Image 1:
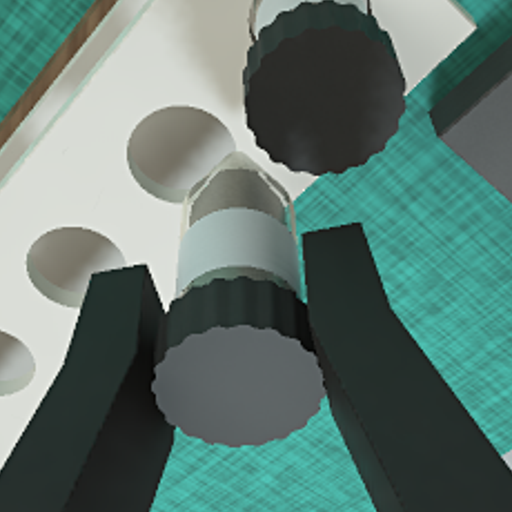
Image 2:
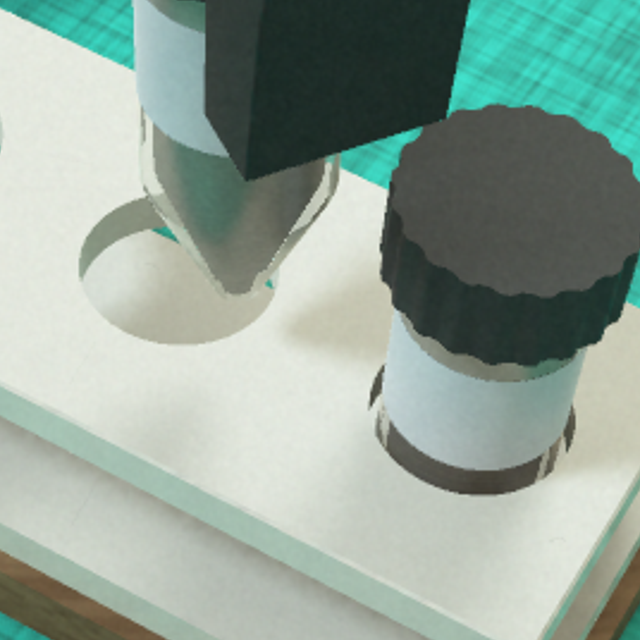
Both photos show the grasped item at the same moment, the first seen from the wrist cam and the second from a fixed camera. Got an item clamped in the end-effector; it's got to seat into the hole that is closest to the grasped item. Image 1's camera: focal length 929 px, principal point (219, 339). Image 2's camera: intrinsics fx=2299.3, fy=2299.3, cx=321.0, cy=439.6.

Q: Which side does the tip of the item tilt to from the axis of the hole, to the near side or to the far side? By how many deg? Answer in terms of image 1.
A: 2° to the near side
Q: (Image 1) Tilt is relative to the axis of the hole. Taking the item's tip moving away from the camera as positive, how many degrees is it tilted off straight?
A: -2°
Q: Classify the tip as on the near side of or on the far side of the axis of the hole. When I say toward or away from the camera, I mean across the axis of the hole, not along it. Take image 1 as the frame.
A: near side
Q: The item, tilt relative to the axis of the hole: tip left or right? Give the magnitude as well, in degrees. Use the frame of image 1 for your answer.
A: 0°
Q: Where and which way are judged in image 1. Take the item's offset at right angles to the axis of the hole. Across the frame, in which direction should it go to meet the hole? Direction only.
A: left
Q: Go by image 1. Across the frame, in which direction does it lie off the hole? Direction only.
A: right
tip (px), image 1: (237, 162)
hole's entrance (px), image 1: (182, 156)
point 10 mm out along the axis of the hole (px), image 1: (180, 182)
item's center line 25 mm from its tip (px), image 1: (238, 239)
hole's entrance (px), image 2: (179, 267)
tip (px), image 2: (237, 284)
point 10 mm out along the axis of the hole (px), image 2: (182, 207)
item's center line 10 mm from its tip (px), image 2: (238, 221)
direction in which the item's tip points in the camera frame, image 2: [-0.04, 0.60, 0.80]
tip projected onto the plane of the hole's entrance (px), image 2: (232, 340)
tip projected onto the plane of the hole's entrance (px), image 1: (237, 138)
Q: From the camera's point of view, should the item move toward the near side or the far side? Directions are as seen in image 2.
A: Toward the far side.
